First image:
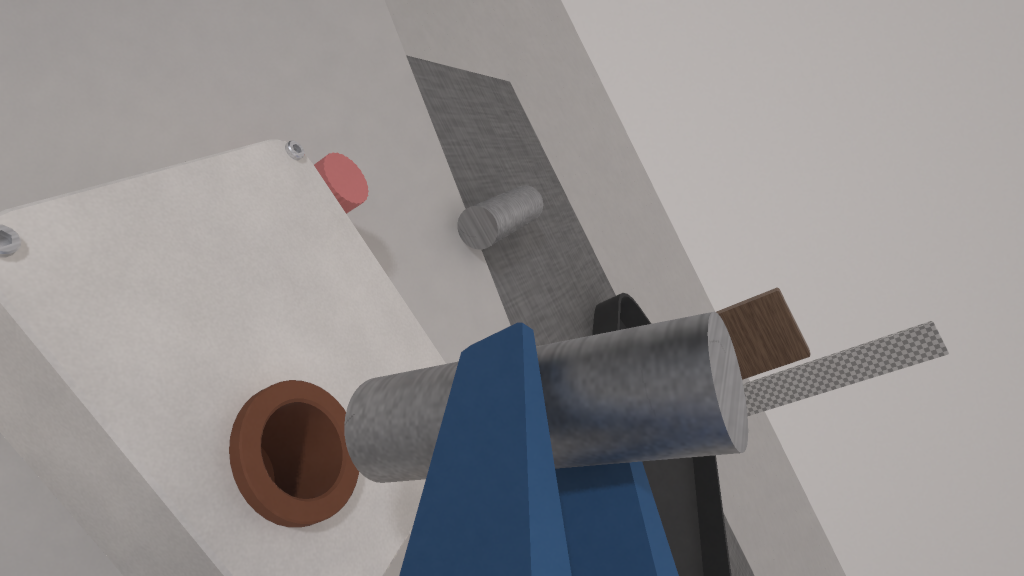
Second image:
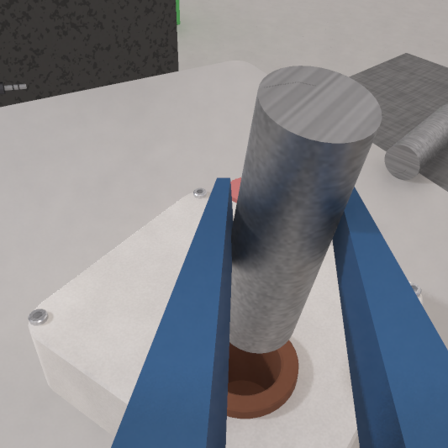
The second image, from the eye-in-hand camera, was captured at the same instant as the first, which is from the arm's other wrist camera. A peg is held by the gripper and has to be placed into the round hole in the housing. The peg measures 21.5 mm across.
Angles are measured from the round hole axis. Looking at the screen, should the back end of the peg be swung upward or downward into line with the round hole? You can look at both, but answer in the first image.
upward
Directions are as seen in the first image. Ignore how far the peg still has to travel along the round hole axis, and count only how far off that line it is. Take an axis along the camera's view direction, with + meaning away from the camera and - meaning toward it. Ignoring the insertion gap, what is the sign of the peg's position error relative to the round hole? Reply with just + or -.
+
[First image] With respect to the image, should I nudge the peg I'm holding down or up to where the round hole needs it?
up
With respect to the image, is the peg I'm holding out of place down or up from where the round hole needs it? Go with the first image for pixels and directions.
down
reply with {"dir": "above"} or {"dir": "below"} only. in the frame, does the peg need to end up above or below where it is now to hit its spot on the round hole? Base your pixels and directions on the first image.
{"dir": "above"}
